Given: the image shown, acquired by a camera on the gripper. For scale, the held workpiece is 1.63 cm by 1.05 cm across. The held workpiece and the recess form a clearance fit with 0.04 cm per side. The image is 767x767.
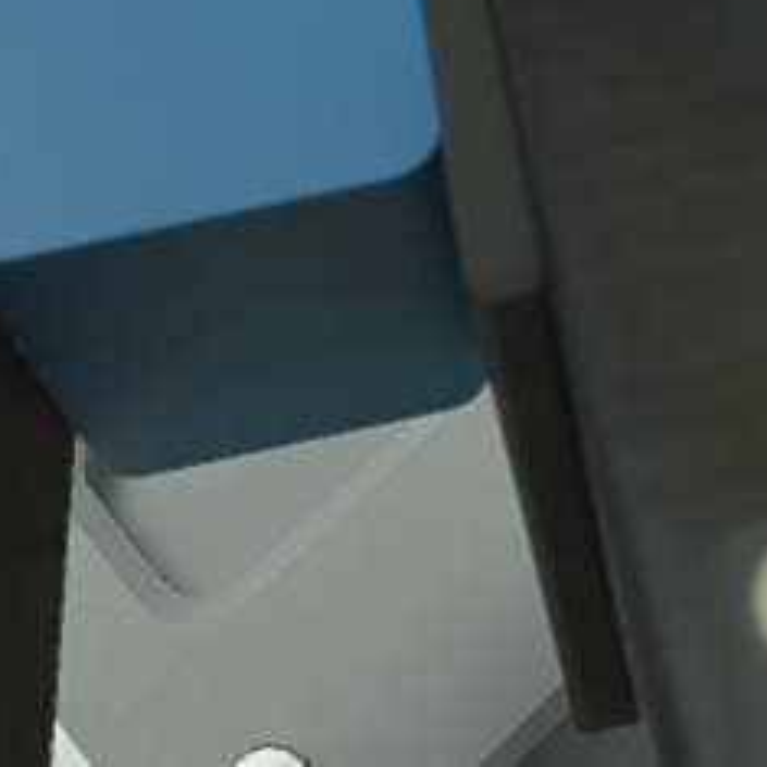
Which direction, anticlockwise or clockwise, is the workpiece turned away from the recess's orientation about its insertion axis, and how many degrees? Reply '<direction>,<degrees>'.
clockwise,31
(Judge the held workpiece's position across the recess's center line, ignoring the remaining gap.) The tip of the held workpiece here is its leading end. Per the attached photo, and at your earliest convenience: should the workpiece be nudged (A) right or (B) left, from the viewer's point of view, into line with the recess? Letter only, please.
B
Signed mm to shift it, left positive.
6.8 mm
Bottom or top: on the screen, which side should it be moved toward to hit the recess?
top
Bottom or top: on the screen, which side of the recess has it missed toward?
bottom
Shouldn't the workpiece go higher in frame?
Yes
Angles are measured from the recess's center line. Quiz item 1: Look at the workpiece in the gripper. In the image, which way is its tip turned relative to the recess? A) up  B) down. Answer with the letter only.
B
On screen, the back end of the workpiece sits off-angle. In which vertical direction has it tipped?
Up
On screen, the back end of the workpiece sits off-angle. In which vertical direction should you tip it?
Down
